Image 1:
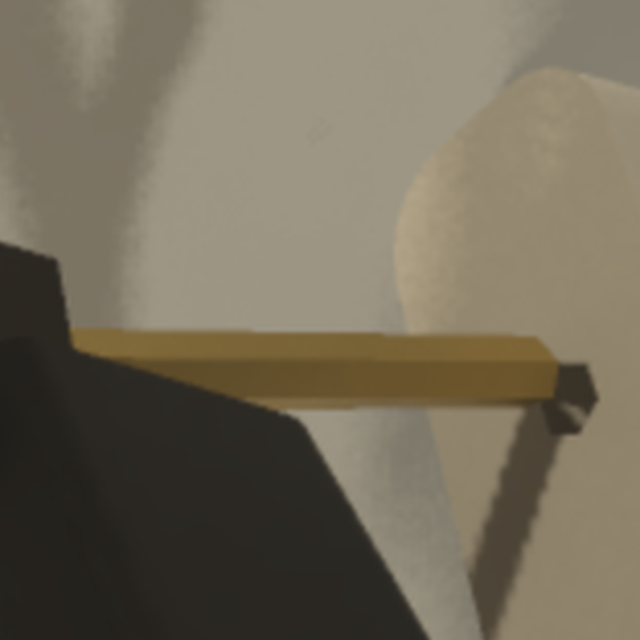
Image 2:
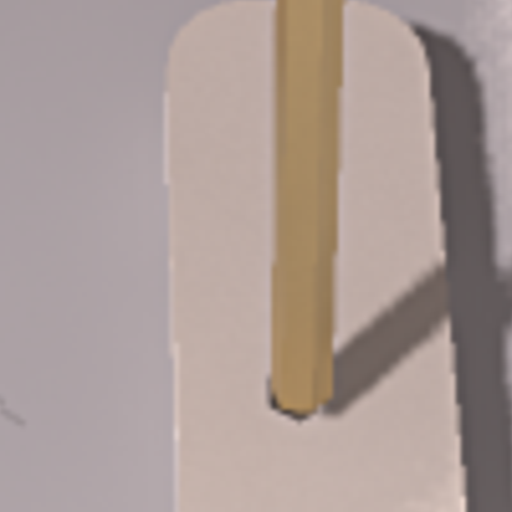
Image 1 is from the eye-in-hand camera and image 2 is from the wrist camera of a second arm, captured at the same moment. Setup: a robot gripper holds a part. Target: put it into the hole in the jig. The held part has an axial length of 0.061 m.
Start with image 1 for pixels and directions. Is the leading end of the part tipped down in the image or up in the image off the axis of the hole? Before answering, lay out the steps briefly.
Leading end at (533, 372)
30 mm back along its center line: (157, 370)
If it were straight, that would be at (124, 278)
The difference has a component of 80.6 px down in the image
At about 17.24 px/mm, that's 80.6 / 17.24 = 4.7 mm
Its tail end leans asin(4.7 / 30) = 9° that way, so its leading end points up in the image
Final answer: up
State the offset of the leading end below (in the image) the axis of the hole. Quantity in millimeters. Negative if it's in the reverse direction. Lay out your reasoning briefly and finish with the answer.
Leading end at (533, 372), hole at (568, 399)
Gap along the axis ≈ 2.2 mm
Pushed straight in, it lands at (561, 378)
Its miss has a component of 18.5 px up in the image
Scale that way ≈ 15.82 px/mm
Offset = 18.5 / 15.82 = 1.2 mm
Final answer: -1.2
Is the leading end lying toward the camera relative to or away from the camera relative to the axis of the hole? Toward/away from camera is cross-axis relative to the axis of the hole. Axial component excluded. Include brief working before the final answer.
Image 1: leading end at (533, 372), hole at (568, 399)
Image 2: leading end at (301, 394), hole at (298, 392)
Let g be the gap along the axis, d the offset away from image 1's camera, and s the offset downward in image 1
s ≈ -1.2 mm
In image 1 it looks 2.3 mm out along the axis: 0.76 g + 0.65 d = 2.3
In image 2 it looks -0.1 mm out along the axis: 0.53 g - 0.44 d + 0.72 s = -0.1
Solving: g = 2.2 mm, d = 0.9 mm
Final answer: away
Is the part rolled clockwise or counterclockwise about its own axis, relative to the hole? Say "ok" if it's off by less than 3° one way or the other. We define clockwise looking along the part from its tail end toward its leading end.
counterclockwise
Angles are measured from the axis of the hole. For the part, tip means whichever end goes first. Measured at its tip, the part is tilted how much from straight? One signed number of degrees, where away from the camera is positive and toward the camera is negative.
+9°
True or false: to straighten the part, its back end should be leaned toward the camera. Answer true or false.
false
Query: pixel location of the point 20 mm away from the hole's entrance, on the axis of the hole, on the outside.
(302, 339)
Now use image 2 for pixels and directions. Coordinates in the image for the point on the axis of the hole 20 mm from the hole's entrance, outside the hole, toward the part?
(312, 244)
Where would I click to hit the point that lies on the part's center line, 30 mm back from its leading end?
(307, 89)
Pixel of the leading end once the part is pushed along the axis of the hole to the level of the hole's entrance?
(300, 409)
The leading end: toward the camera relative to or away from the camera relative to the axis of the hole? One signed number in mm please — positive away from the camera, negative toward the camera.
-1.5
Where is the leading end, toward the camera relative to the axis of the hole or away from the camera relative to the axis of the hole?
toward
